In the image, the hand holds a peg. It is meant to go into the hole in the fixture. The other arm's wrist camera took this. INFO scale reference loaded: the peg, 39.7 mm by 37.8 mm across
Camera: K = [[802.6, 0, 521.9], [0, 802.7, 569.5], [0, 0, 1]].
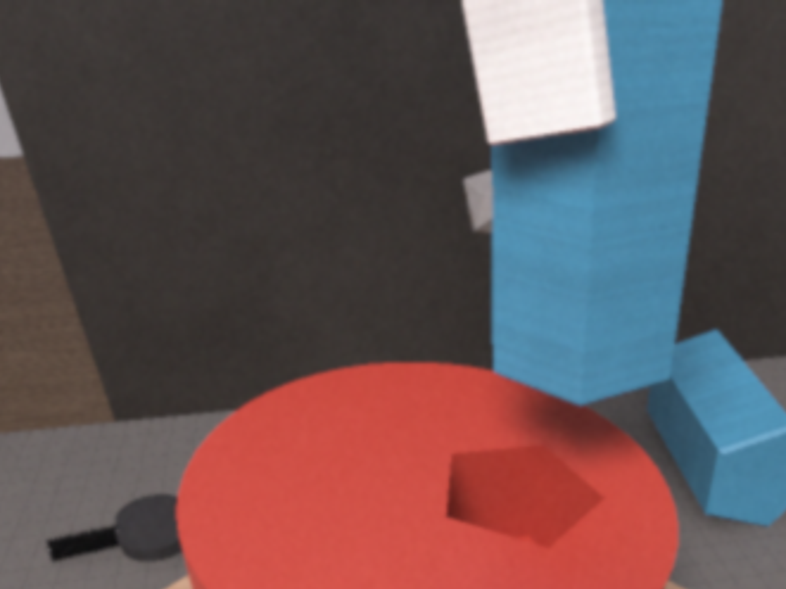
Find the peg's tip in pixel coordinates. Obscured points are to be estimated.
[580, 368]

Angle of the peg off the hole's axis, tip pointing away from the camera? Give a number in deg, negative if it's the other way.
-4

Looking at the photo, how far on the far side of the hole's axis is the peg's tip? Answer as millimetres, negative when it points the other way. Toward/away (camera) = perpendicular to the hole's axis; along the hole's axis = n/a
14

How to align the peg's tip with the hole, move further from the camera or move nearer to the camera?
Nearer

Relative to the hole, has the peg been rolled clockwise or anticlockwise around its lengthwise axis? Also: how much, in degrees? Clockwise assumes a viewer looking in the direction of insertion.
23° clockwise

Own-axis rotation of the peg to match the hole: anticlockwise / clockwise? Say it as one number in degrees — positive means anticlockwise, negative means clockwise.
23

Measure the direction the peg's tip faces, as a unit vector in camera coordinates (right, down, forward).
[-0.02, 0.78, 0.62]

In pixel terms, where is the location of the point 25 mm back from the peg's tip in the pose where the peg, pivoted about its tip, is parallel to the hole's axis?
[601, 263]

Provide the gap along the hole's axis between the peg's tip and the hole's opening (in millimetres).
27

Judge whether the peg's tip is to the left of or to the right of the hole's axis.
Right

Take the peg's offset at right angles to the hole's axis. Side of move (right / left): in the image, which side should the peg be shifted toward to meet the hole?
Left

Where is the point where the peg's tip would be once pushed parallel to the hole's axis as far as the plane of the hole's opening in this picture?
[562, 462]

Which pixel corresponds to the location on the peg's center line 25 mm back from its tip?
[588, 258]

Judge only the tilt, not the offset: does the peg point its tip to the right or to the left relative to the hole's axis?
Right

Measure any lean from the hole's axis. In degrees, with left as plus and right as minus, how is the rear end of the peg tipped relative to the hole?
+7°
